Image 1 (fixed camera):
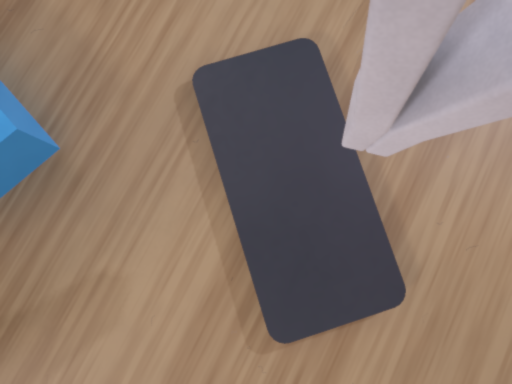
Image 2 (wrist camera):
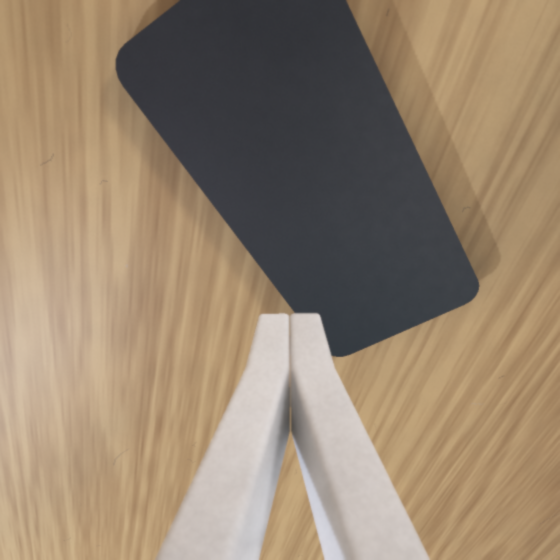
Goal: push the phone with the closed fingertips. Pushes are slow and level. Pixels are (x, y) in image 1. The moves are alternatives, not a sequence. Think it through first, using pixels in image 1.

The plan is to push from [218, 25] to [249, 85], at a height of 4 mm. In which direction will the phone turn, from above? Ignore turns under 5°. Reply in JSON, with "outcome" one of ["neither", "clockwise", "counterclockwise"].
Center of mass: [293, 182]
Looking along the push, its line passes 2 mm left of the center of mass.
That leaves almost no lever to turn it.
Answer: {"outcome": "neither"}

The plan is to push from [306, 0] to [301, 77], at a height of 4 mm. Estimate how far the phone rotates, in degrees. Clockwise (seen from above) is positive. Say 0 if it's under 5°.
Center of mass: [293, 182]
The line of the push goes through the center of mass.
That leaves almost no lever to turn it.
Answer: 0

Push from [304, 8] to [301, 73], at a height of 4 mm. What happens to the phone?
Center of mass: [293, 182]
Looking along the push, its line passes 1 mm left of the center of mass.
That leaves almost no lever to turn it.
Answer: It slides along with almost no turn.
